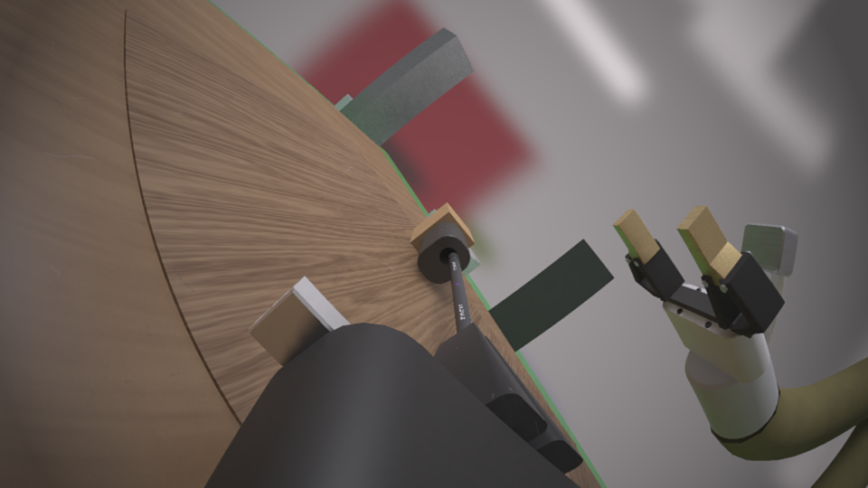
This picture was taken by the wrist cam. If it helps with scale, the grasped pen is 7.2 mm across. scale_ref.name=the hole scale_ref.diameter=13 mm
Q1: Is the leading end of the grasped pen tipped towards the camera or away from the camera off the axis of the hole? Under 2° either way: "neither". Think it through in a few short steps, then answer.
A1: Leading end at x=453, y=257
50 mm back along its center line: x=457, y=285
If it were straight, that would be at x=457, y=285
The difference has a component of 0.0 px away from the camera
At about 1.62 px/mm, that's 0.0 / 1.62 = 0.0 mm
Its rear end leans asin(0.0 / 50) = 0° that way
So: neither

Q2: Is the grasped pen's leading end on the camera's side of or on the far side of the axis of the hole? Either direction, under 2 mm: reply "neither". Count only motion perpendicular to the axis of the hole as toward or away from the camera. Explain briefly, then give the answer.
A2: Leading end at x=453, y=257, hole at x=448, y=256
Gap along the axis ≈ 1.4 mm
Pushed straight in, it lands at x=453, y=256
Its miss has a component of 0.8 px away from the camera
Scale that way ≈ 1.33 px/mm
Offset = 0.8 / 1.33 = 0.6 mm
So: neither
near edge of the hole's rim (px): x=447, y=247
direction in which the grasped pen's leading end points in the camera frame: [0.02, -0.27, 0.96]
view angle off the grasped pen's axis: 19°
